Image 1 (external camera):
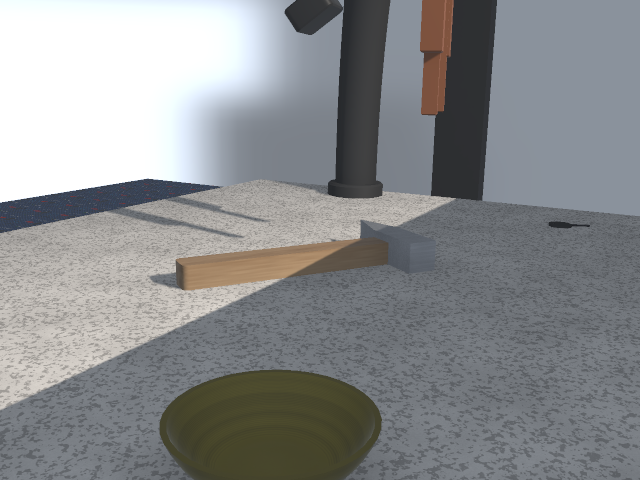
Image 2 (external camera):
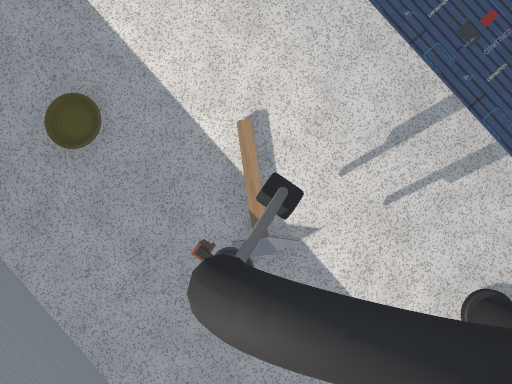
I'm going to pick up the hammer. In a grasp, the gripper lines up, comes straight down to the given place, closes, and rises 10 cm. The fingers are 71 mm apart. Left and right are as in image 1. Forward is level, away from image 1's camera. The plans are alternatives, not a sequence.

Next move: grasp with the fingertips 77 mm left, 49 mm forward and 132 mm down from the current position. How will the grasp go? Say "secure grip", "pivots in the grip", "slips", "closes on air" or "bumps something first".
bumps something first

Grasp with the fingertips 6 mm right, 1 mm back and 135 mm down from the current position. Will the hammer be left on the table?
Yes

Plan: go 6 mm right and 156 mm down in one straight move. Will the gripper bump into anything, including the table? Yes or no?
Yes

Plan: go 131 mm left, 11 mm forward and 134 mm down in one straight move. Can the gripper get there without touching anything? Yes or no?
No

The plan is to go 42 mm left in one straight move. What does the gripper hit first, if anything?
Nothing
